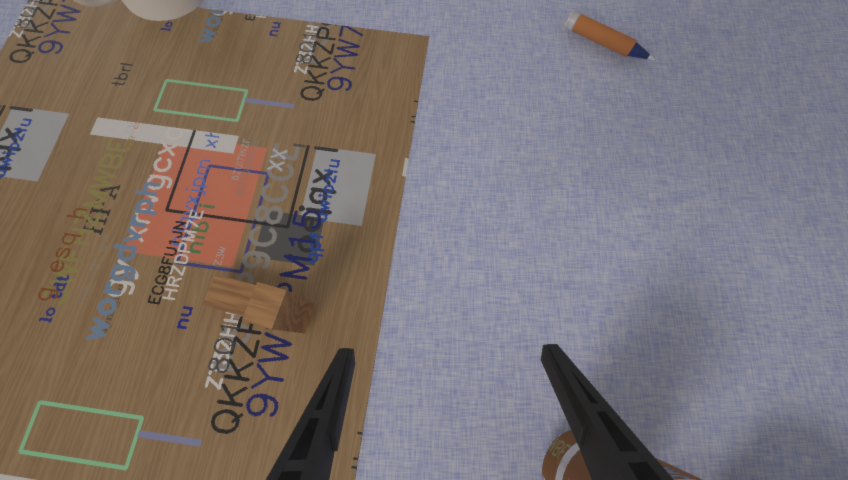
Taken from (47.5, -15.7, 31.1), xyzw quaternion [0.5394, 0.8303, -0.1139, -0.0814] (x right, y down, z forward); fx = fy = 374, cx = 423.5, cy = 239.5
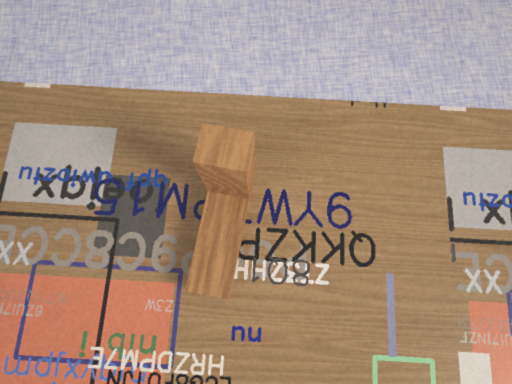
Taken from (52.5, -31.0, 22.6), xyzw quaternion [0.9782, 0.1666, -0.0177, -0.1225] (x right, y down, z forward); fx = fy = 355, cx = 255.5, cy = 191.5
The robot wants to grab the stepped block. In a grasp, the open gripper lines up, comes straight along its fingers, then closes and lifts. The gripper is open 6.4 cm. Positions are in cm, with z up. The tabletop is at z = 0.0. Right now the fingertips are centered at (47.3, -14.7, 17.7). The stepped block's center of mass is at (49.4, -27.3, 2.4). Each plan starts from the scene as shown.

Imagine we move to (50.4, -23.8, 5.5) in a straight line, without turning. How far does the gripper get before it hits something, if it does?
All the way

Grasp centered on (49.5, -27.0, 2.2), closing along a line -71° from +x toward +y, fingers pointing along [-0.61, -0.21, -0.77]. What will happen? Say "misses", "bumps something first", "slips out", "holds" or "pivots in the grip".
holds

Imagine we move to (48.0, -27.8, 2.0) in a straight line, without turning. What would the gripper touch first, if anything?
The stepped block

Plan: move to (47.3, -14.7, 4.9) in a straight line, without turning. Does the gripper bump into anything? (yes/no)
no

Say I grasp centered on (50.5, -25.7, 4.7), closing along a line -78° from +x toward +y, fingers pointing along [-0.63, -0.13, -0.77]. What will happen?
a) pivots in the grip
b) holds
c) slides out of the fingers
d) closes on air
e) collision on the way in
c

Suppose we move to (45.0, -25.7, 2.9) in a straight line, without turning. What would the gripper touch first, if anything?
The stepped block

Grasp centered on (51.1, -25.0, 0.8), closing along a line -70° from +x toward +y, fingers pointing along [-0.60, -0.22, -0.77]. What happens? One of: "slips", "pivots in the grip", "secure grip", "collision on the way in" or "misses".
misses

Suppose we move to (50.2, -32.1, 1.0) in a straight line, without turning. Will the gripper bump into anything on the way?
Yes.

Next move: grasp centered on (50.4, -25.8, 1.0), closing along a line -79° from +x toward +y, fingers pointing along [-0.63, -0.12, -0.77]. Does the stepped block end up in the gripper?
No

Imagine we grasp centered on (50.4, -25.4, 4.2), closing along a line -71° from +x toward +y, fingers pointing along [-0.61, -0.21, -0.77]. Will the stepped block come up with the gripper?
No.

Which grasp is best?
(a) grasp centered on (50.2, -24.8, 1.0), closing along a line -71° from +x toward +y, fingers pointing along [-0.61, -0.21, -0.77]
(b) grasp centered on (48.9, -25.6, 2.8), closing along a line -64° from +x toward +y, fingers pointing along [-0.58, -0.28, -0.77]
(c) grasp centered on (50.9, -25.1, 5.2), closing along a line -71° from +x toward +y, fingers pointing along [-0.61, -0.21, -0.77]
(b)
